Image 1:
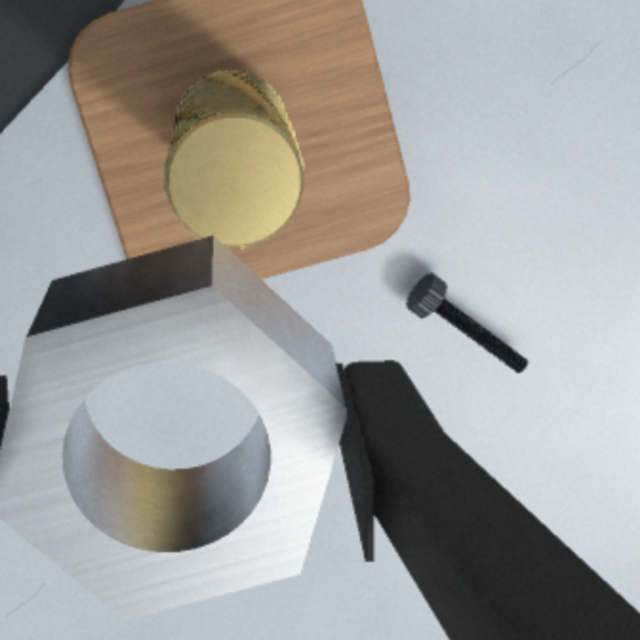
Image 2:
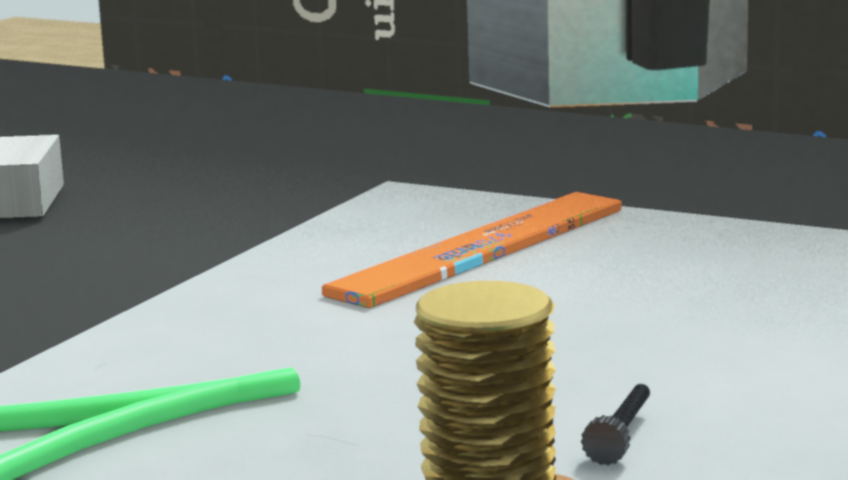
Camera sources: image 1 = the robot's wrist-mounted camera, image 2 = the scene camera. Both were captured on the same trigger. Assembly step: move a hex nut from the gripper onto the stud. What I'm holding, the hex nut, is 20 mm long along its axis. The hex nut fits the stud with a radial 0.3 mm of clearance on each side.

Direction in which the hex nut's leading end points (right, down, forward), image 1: [-0.03, -0.23, 0.97]
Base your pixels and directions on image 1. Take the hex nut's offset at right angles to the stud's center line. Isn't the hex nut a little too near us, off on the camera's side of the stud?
No
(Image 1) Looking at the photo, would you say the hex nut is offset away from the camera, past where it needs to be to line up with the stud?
Yes
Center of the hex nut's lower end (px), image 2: (608, 78)
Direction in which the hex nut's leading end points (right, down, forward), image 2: [0.04, 0.96, 0.29]
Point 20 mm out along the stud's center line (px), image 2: (480, 185)
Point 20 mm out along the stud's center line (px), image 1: (237, 214)
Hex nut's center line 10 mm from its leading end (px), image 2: (607, 16)
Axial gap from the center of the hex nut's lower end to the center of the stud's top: 38 mm
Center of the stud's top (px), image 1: (235, 182)
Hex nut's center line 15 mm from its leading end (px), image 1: (169, 438)
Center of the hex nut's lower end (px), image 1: (174, 386)
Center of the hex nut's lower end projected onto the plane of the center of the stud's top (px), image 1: (182, 291)
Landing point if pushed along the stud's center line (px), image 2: (609, 303)
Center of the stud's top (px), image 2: (483, 300)
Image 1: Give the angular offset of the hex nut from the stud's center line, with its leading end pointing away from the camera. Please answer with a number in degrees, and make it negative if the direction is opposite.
0
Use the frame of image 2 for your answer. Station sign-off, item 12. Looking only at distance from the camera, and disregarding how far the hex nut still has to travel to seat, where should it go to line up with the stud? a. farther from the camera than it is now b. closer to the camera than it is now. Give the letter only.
a
